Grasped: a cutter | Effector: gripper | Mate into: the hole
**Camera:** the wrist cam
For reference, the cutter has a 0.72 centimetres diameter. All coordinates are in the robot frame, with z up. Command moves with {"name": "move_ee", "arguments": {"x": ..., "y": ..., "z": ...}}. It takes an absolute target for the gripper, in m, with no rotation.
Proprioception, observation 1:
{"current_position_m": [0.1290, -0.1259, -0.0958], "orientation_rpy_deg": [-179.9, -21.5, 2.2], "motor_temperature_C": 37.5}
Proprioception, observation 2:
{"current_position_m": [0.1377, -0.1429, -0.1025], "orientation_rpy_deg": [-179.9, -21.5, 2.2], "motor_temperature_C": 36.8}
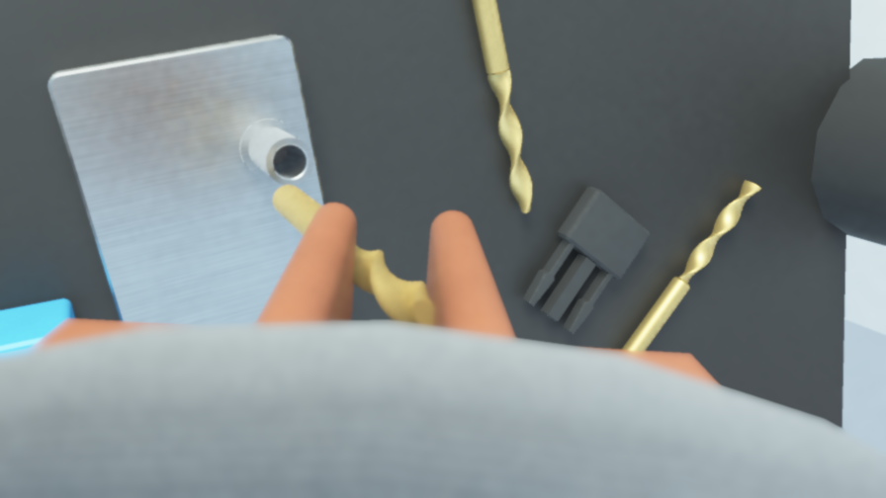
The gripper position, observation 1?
[0.1290, -0.1259, -0.0958]
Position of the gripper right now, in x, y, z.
[0.1377, -0.1429, -0.1025]
